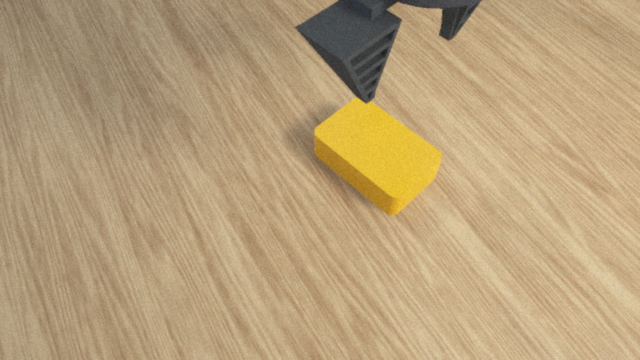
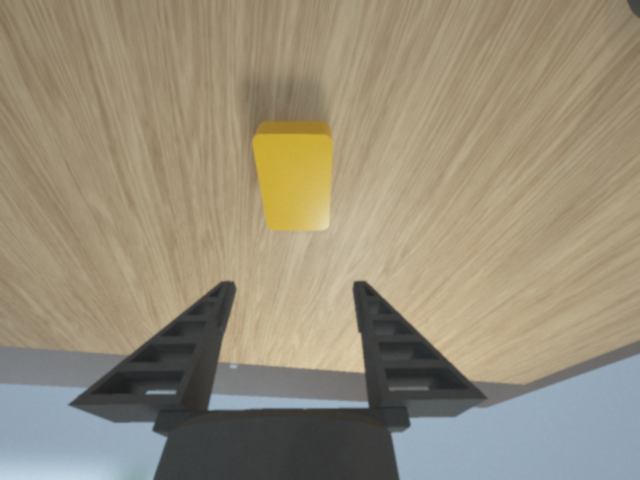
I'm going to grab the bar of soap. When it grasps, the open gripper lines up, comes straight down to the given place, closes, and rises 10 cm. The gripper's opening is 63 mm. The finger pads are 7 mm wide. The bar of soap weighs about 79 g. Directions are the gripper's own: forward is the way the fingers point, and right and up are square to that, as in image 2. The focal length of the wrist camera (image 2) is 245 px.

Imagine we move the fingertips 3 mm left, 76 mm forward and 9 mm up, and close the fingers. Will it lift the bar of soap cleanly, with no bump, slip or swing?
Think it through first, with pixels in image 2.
Open fingertips: [252, 193] and [337, 193]
Their height above the table: 26 mm
Way in: clear.
Between the pads: nothing. They close 2 mm short of it.
Answer: No.
